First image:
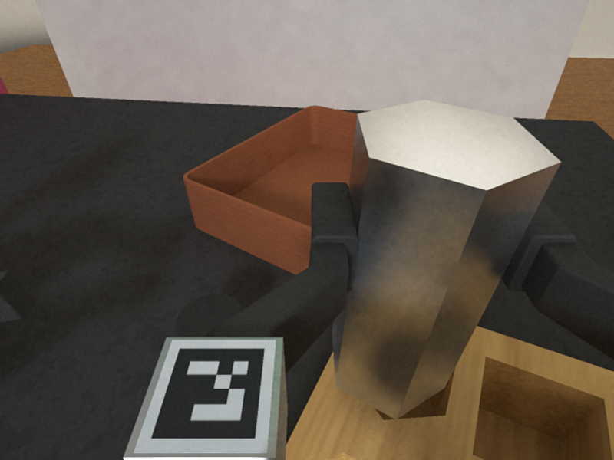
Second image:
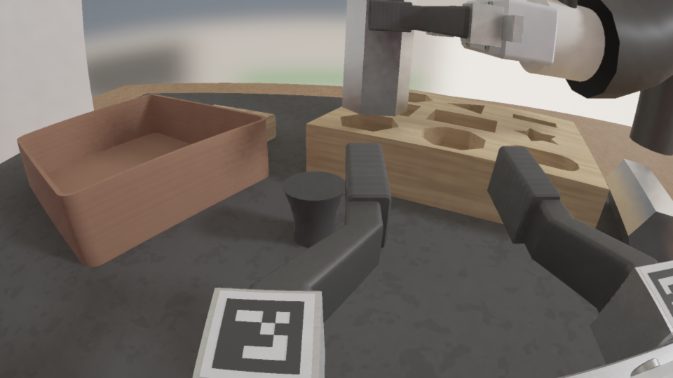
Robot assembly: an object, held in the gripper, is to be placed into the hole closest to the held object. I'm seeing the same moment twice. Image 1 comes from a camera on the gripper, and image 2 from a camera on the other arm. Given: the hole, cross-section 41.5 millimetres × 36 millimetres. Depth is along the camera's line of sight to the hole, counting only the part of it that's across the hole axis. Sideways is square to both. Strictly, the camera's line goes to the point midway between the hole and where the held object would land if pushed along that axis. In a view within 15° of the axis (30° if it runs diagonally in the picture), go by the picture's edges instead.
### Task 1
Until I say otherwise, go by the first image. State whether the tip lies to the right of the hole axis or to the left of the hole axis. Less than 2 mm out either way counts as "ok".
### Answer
left
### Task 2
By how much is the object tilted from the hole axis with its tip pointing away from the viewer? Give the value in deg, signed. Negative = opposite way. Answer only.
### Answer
0
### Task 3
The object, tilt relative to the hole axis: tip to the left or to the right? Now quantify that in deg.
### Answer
left, 3°
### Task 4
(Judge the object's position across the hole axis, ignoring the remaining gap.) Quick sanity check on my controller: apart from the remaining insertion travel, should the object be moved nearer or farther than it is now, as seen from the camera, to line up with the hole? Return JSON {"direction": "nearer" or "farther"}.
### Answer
{"direction": "farther"}
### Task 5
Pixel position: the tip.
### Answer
(384, 358)
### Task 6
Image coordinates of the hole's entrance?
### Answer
(400, 368)
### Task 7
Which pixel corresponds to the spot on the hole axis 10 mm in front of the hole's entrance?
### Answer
(404, 352)
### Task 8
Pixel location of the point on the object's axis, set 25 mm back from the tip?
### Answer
(398, 313)
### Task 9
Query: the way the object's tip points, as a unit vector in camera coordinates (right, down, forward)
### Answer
[-0.03, 0.78, 0.63]
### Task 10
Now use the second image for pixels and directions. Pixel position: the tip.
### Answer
(374, 108)
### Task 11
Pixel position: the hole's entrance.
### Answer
(368, 121)
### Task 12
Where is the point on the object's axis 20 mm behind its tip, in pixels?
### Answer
(377, 77)
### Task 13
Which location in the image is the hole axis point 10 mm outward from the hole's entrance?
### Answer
(369, 106)
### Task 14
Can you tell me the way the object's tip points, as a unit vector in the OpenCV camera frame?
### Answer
[-0.04, 0.91, 0.42]
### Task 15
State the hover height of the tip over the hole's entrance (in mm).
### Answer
10.7 mm
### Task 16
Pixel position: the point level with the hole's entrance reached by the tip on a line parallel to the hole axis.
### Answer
(373, 125)
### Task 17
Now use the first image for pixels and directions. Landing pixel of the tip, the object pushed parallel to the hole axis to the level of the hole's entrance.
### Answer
(381, 375)
